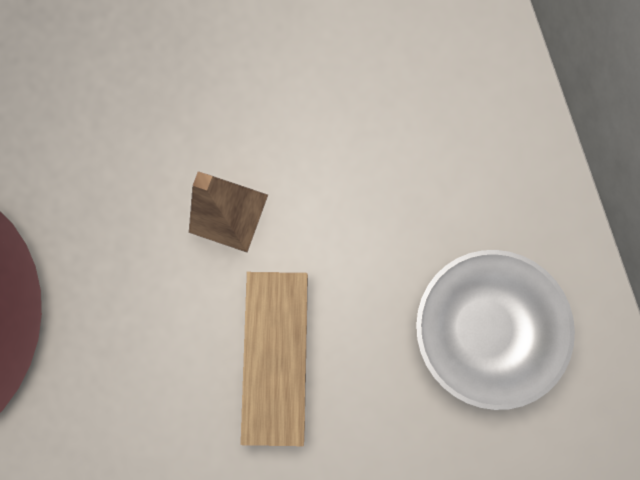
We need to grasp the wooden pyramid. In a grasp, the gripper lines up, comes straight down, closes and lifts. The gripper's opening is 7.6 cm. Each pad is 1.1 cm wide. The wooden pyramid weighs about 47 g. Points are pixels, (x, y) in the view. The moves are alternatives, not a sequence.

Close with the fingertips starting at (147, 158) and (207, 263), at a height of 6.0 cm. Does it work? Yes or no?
No

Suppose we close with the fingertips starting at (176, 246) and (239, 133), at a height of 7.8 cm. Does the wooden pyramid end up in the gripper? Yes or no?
Yes

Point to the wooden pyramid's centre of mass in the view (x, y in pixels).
(222, 205)

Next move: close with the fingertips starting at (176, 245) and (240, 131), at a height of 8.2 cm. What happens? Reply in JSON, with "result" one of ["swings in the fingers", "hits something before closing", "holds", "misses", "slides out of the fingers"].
{"result": "holds"}

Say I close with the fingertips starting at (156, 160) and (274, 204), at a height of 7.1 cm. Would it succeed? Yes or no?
Yes

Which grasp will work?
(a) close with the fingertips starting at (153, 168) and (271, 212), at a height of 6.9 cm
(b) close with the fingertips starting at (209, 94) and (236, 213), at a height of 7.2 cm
(a)

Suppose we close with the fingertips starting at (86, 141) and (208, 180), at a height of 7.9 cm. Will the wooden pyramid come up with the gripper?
No.

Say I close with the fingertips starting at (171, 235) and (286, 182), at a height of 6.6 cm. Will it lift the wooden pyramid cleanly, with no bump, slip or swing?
No.

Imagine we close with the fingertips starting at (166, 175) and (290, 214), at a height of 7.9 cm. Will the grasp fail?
No.

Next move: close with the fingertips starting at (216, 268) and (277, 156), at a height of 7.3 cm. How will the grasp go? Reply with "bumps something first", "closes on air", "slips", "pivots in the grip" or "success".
closes on air

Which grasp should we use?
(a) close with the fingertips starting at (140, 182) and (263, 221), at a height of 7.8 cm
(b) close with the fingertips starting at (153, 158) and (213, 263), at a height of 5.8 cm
(a)
